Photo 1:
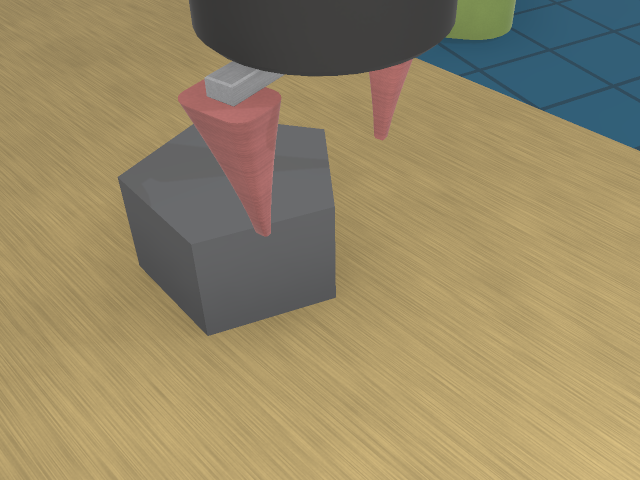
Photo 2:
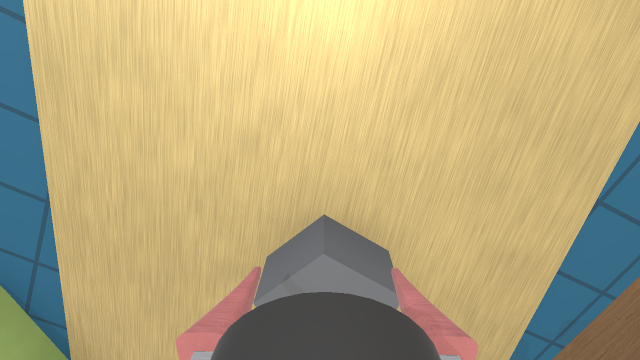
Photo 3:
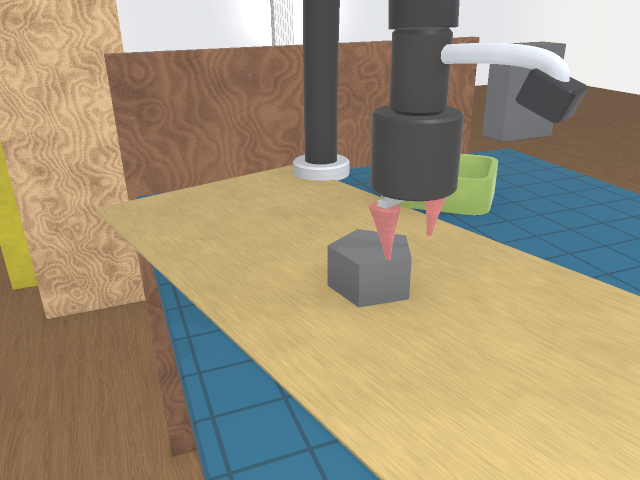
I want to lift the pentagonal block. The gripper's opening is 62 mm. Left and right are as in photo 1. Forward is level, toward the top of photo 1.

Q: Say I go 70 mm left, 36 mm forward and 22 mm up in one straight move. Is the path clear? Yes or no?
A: Yes
